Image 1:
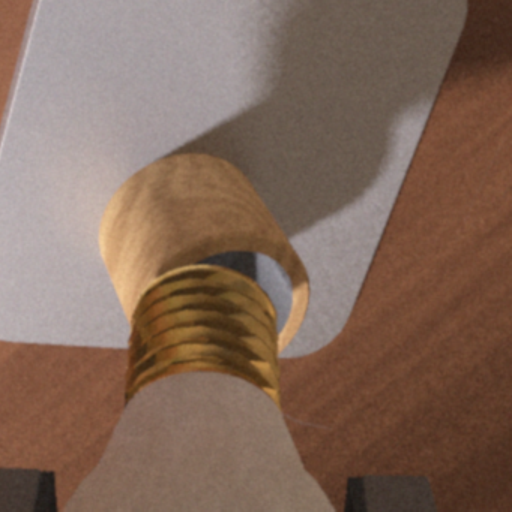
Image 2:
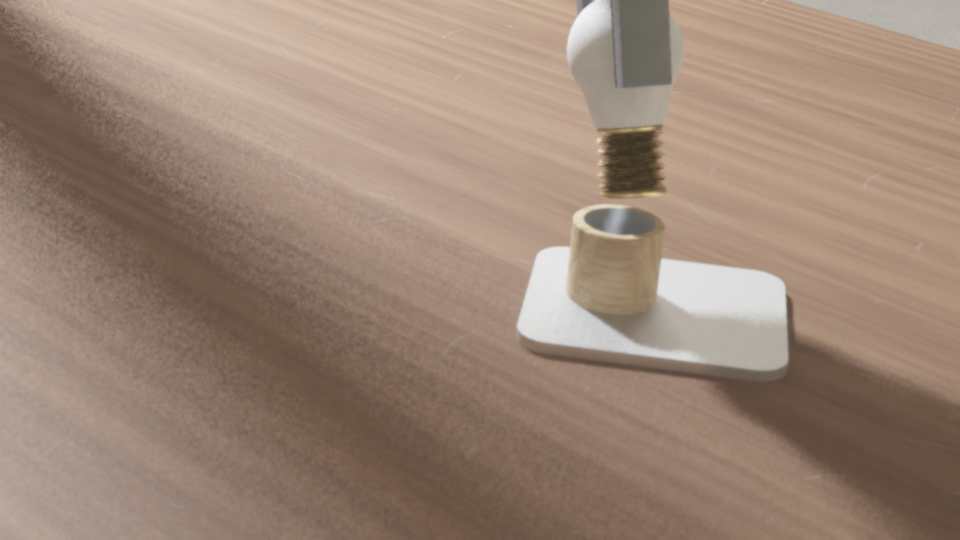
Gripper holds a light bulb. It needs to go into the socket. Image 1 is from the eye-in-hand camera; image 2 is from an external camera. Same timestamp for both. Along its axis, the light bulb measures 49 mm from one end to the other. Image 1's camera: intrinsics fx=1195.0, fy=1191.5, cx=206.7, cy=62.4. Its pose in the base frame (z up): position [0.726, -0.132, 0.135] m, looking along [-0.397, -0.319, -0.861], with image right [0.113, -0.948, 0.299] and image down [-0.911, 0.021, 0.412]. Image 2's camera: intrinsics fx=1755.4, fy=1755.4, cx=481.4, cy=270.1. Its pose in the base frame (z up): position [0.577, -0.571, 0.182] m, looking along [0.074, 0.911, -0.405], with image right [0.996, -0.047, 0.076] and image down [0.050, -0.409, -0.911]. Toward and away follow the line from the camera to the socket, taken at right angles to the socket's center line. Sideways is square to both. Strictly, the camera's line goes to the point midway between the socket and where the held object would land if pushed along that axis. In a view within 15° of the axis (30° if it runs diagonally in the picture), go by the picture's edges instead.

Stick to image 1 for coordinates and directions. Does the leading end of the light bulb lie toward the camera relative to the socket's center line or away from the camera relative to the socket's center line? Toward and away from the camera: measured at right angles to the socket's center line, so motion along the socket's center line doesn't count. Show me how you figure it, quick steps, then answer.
Image 1: leading end at (204, 316), socket at (225, 312)
Image 2: leading end at (633, 195), socket at (619, 221)
Let g be the gap along the axis, d the offset away from image 1's camera, and s the offset to the right in image 1
s ≈ -2.5 mm
In image 1 it looks -0.7 mm out along the axis: 0.66 g + 0.75 d + 0.01 s = -0.7
In image 2 it looks 6.7 mm out along the axis: 0.93 g - 0.23 d - 0.29 s = 6.7
Solving: g = 5.1 mm, d = -5.4 mm
Answer: toward
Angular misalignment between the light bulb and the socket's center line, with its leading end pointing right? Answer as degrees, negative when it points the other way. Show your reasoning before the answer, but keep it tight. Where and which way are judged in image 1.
Leading end at (204, 316)
20 mm back along its center line: (201, 454)
If it were straight, that would be at (262, 434)
The difference has a component of 63.9 px left
At about 9.98 px/mm, that's 63.9 / 9.98 = 6.4 mm
Its back end leans asin(6.4 / 20) = 19° that way, so its leading end points right
Answer: 19
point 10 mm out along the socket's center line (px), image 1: (252, 363)
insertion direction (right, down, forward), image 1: [-0.30, -0.41, 0.86]
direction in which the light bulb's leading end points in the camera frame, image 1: [0.01, -0.51, 0.86]
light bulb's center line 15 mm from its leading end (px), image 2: (629, 133)
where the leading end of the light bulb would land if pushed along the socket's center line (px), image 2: (631, 214)
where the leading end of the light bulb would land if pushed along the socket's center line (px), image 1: (191, 291)
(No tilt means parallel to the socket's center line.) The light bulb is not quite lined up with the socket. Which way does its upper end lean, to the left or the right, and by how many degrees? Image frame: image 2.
To the left, 10°
